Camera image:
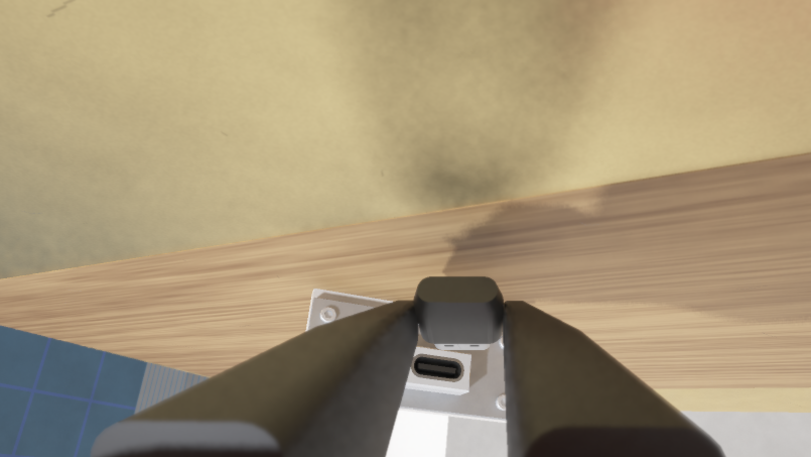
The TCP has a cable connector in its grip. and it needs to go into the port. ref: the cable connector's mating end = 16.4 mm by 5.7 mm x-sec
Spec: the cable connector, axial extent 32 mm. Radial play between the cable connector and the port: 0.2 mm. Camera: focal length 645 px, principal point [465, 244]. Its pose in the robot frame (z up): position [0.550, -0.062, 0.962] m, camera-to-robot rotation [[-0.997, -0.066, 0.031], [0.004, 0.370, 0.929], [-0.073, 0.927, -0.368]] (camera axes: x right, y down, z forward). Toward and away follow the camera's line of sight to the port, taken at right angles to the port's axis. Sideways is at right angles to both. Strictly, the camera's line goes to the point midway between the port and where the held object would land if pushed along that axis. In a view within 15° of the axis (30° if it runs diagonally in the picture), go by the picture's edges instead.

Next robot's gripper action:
Swing the cable connector's tail end 21 deg down in the image and 13 deg farther from the camera, pivoting on its leading end. Shift the cable connector 3.5 mm down in the image and 1.4 mm farther from the camera. Then guide it straight in.
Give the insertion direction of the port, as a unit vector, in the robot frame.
[0.34, 0.94, 0.00]
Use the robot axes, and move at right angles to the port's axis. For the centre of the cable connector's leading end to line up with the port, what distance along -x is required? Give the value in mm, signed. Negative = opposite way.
3.0
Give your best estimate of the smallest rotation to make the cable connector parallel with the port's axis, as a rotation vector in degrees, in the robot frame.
[-9, 3, -22]
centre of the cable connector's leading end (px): [462, 341]
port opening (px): [437, 367]
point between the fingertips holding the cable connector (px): [460, 321]
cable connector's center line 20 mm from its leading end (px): [459, 311]
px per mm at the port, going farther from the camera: 2.8
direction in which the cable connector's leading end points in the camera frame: [0.04, 0.52, 0.85]
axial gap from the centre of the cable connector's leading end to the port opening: 33.8 mm
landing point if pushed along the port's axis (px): [429, 360]
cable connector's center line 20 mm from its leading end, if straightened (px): [487, 326]
